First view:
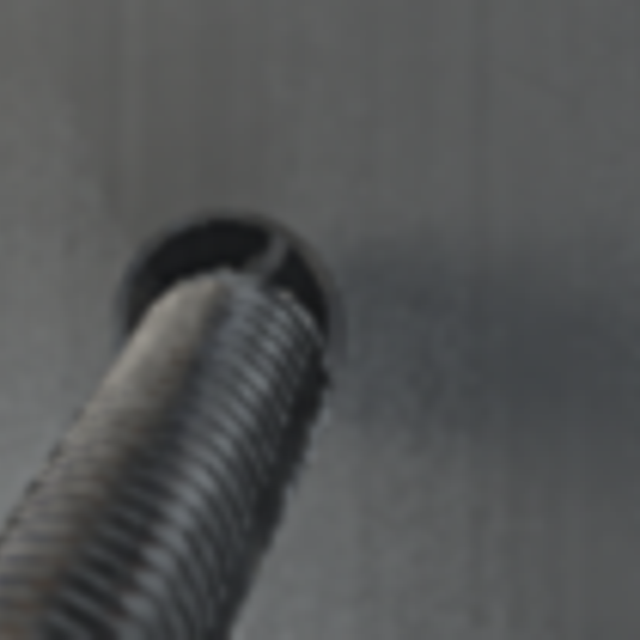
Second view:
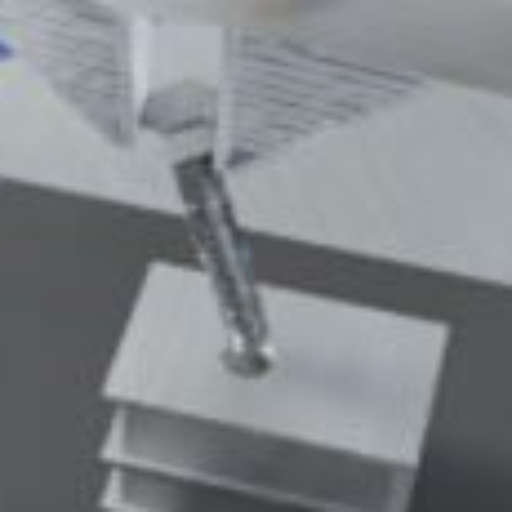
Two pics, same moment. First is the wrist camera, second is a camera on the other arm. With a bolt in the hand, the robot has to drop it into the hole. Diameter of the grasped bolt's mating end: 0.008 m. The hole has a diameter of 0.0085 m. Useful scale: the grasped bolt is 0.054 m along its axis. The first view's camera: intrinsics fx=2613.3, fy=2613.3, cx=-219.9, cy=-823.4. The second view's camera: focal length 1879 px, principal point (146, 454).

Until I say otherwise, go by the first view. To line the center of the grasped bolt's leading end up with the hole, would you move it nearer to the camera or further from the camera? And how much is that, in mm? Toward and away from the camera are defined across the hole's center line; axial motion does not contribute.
0.2 mm further
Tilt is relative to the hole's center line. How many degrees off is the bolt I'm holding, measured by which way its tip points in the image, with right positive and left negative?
16°
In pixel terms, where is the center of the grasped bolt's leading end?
(237, 370)
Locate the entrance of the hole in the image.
(228, 329)
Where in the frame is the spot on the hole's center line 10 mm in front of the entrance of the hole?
(253, 417)
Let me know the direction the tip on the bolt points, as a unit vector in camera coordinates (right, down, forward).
[0.36, 0.08, 0.93]
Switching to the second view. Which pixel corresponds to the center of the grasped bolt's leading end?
(249, 337)
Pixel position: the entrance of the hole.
(247, 358)
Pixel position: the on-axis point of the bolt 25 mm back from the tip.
(217, 235)
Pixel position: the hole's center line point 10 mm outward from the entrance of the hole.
(252, 320)
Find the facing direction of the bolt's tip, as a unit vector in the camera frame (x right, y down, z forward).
[0.25, 0.65, 0.72]
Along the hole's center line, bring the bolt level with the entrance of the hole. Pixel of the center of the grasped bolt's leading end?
(247, 357)
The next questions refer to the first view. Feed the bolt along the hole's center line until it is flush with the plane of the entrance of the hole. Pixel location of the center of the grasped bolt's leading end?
(225, 325)
